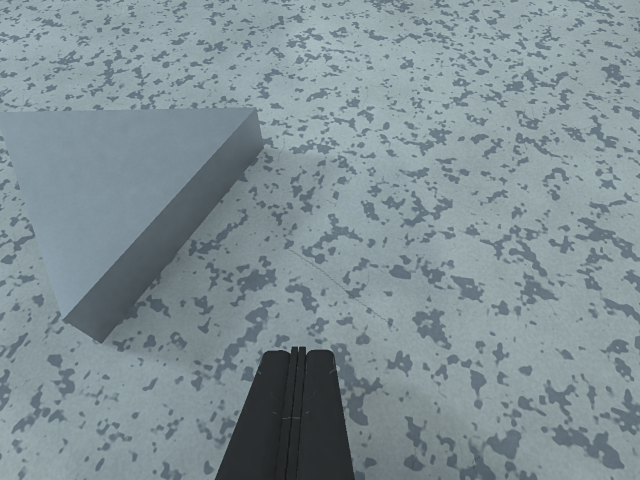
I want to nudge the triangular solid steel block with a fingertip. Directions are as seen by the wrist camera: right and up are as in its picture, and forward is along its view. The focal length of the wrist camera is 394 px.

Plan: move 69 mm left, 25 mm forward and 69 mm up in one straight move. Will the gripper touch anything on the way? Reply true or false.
true
